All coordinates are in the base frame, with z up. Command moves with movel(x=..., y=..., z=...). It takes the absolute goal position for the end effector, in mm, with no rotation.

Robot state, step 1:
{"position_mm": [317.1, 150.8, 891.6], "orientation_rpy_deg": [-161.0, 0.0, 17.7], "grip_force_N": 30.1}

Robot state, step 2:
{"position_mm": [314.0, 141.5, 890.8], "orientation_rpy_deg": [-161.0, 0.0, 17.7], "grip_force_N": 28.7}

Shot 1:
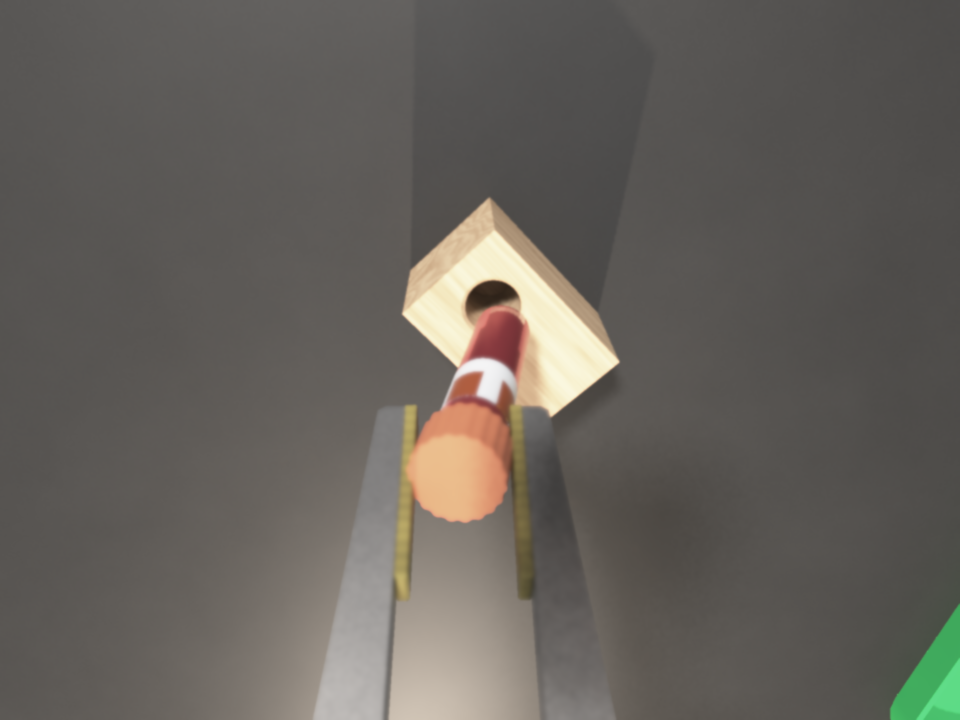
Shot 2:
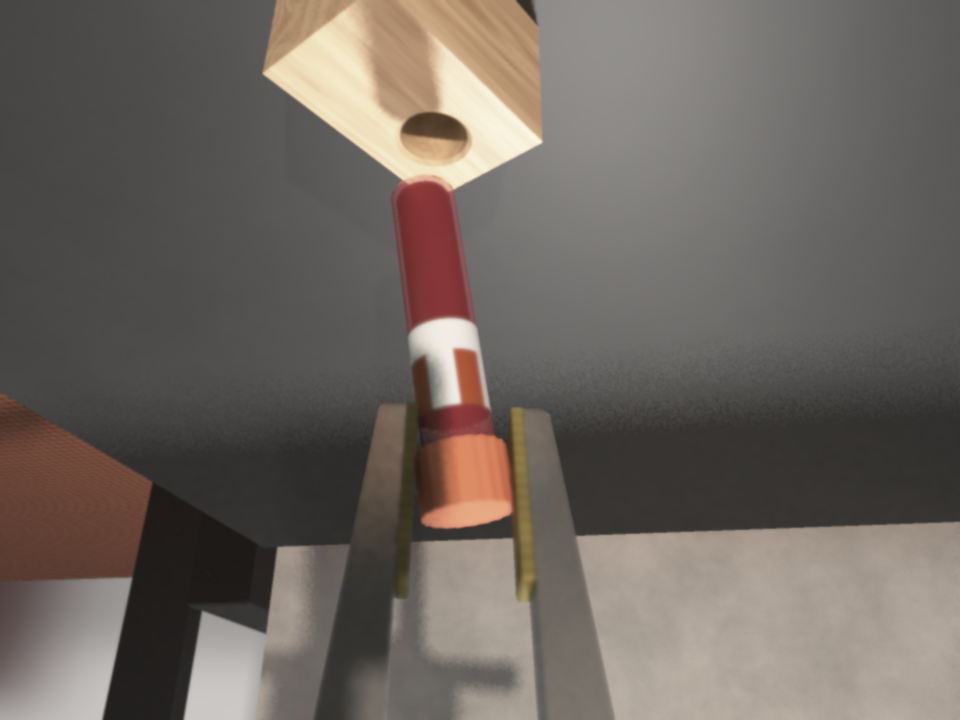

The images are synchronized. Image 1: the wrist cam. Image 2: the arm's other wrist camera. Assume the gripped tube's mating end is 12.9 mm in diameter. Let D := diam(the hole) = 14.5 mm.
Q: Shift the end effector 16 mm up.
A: movel(x=314.0, y=141.5, z=906.8)
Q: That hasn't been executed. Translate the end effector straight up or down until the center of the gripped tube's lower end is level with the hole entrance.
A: movel(x=314.0, y=141.5, z=876.4)
